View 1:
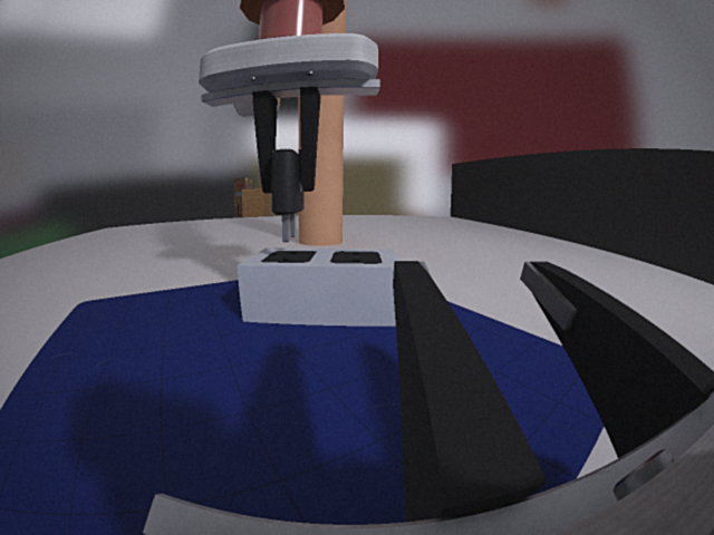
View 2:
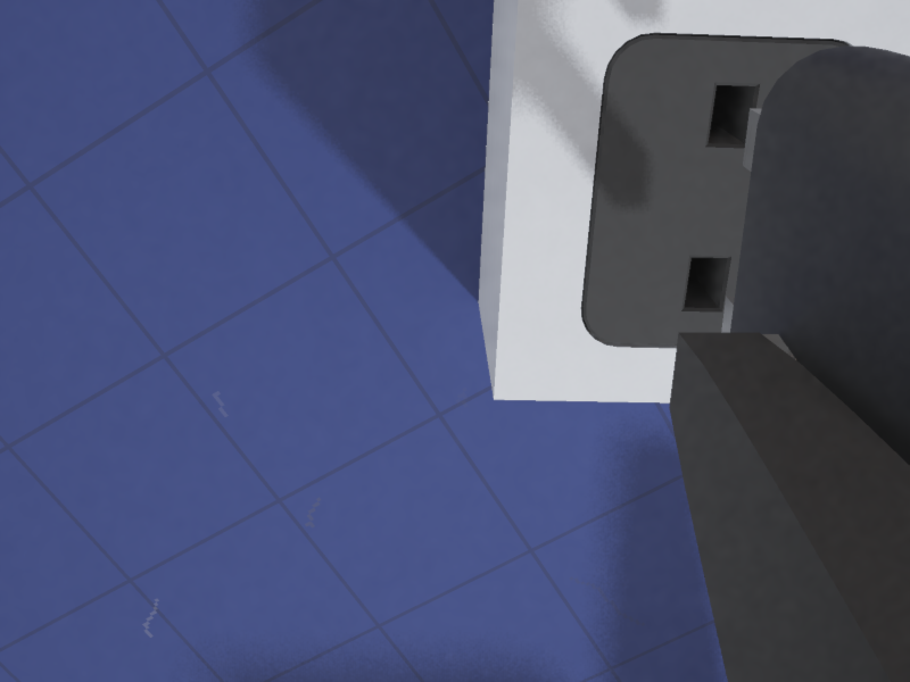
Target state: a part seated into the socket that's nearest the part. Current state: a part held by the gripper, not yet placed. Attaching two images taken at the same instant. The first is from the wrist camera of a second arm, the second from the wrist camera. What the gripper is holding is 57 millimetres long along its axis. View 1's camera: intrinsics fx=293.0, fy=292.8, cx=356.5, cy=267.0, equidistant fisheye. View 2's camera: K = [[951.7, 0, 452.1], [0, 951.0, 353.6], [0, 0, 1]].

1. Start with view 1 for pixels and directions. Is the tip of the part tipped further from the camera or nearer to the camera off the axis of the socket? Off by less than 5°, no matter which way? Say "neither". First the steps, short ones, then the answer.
If it were straight, the part would be seen about 82° from end-on
It's seen about 82° from end-on
Its back end leans 82 - 82 = 0°
Answer: neither
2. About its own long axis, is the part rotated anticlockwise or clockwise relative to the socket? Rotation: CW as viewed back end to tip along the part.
anticlockwise
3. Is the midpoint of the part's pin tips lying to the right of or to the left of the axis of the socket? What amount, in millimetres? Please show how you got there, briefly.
Tip at (289, 239), socket at (290, 256)
Gap along the axis ≈ 11.8 mm
Pushed straight in, it lands at (290, 256)
Its miss has a component of 0.3 px to the right
Scale that way ≈ 1.46 px/mm
Offset = 0.3 / 1.46 = 0.2 mm
Answer: right, 0.2 mm
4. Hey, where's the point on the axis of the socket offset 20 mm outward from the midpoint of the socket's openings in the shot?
(289, 226)
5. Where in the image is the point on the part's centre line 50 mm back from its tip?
(289, 164)
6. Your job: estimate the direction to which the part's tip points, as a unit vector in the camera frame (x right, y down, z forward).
[-0.01, 0.97, 0.24]
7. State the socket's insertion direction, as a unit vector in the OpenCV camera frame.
[-0.01, 0.97, 0.24]
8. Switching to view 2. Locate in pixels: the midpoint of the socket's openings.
(718, 203)
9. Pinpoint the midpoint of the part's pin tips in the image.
(749, 231)
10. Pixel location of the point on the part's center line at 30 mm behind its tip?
(857, 331)
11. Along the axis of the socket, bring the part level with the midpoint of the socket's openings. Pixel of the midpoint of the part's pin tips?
(720, 204)
